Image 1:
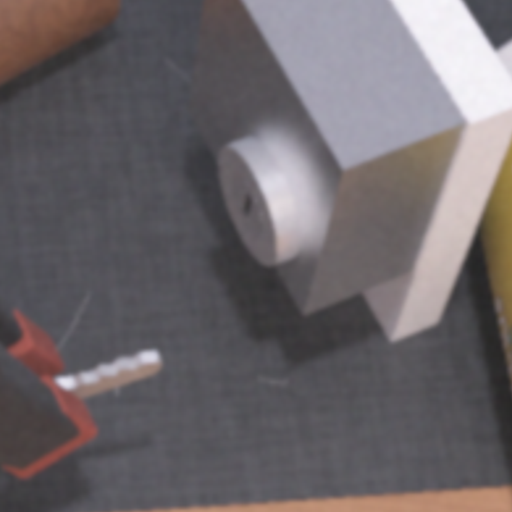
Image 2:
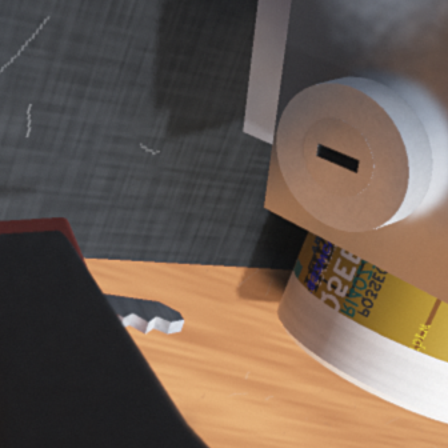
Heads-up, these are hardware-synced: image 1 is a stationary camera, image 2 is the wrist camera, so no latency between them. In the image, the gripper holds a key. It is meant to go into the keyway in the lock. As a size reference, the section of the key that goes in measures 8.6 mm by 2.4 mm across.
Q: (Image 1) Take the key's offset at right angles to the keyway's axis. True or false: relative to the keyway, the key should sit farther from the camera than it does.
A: True
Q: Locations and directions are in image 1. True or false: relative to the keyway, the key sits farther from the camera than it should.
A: False
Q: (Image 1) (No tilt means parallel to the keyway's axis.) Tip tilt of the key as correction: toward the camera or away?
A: As correction, the tip should be tilted 27.4° away from the camera.
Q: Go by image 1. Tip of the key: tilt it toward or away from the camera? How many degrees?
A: Away, 27.4°
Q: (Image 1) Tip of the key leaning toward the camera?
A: Yes
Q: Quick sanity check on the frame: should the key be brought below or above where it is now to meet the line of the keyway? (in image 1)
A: Above
